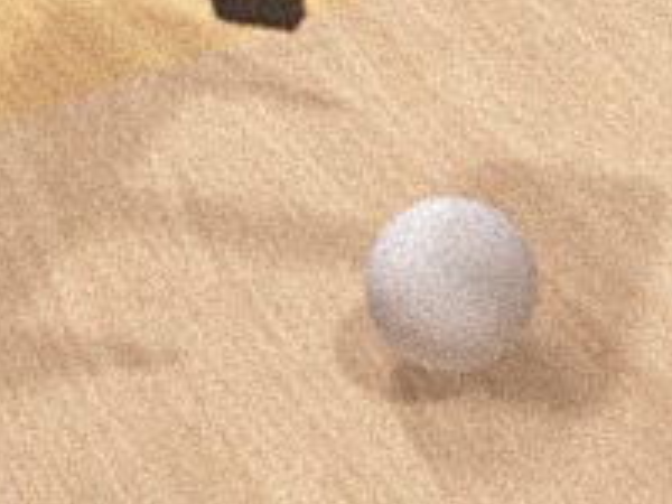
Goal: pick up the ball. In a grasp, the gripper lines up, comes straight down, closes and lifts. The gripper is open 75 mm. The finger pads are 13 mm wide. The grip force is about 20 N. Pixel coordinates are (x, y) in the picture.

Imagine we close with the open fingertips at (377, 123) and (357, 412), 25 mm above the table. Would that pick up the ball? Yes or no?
No
